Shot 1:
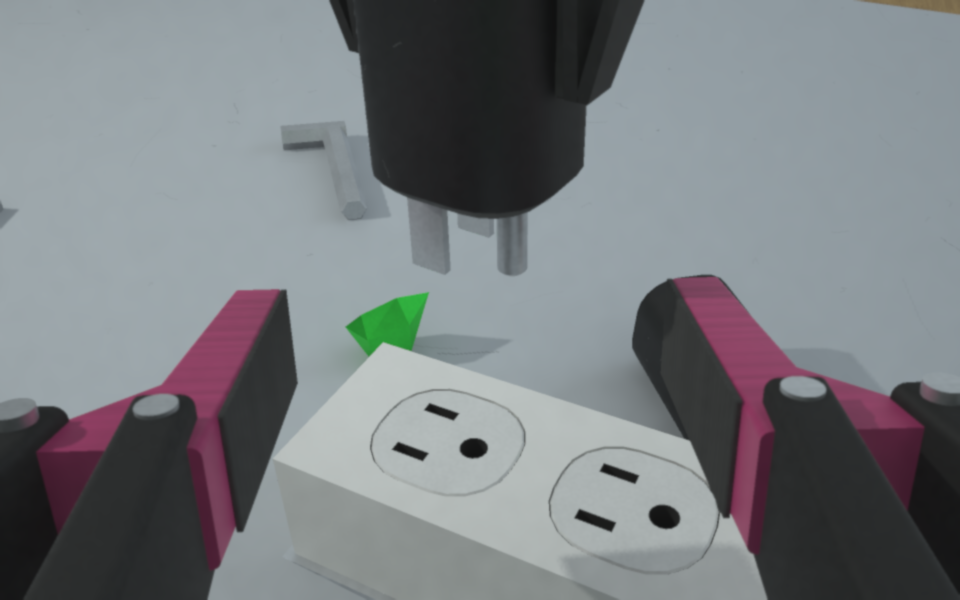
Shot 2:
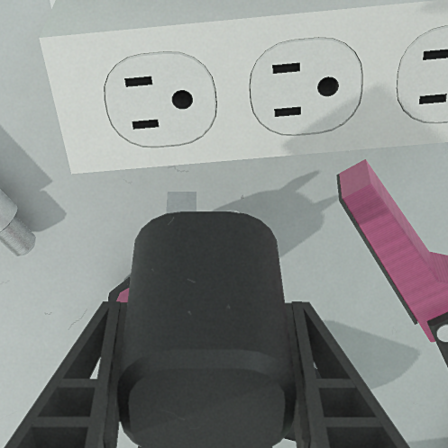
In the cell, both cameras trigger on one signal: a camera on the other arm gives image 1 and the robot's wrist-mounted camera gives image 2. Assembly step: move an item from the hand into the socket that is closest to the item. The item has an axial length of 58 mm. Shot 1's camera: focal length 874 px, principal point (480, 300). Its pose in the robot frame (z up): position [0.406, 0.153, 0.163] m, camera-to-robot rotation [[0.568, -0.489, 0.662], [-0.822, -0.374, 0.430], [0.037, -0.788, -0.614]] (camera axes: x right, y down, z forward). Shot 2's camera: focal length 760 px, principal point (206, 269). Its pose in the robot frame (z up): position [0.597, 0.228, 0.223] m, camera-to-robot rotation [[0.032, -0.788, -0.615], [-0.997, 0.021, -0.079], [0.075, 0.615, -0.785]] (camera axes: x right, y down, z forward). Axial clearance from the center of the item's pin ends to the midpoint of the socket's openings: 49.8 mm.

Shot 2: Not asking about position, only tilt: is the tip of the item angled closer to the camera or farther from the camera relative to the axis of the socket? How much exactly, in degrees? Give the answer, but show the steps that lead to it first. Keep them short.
Tip at (205, 217)
50 mm back along its center line: (206, 382)
If it were straight, that would be at (206, 382)
The difference has a component of 0.0 px closer to the camera
At about 4.02 px/mm, that's 0.0 / 4.02 = 0.0 mm
Its tail end leans asin(0.0 / 50) = 0° that way
Answer: 0°

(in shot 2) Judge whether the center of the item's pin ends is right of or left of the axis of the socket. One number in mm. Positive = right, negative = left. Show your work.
Tip at (205, 217), socket at (160, 101)
Gap along the axis ≈ 49.8 mm
Pushed straight in, it lands at (204, 114)
Its miss has a component of 44.4 px right
Scale that way ≈ 3.66 px/mm
Offset = 44.4 / 3.66 = 12.1 mm
Answer: 12.1

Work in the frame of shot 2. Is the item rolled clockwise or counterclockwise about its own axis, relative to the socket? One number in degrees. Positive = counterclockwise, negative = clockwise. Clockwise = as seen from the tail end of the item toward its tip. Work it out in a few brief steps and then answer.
Across its tip, its midline runs from (168, 217) to (242, 217)
Matched to the socket, that would run from (169, 220) to (242, 214)
So it's rolled about 6° clockwise
Answer: -6

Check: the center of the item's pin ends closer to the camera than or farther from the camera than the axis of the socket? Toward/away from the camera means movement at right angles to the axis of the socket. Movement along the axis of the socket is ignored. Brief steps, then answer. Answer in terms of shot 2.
Shot 2: tip at (205, 217), socket at (160, 101)
Shot 1: tip at (480, 259), socket at (448, 438)
Let g be the gap along the axis, d the offset away from shot 2's camera, and s the offset to the right in shot 2
s ≈ 12.1 mm
In shot 2 it looks 24.1 mm out along the axis: 0.44 g + 0.9 d - 0.06 s = 24.1
In shot 1 it looks 28.0 mm out along the axis: 0.71 g - 0.54 d - 0.46 s = 28.0
Solving: g = 49.8 mm, d = 3.3 mm
Answer: Farther
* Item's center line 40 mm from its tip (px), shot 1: (473, 7)
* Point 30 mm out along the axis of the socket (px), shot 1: (440, 321)
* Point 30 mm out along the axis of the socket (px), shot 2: (155, 157)
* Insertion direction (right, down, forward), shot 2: [0.00, -0.62, 0.78]
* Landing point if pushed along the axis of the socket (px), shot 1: (487, 474)

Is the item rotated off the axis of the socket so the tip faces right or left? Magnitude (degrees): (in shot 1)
0°
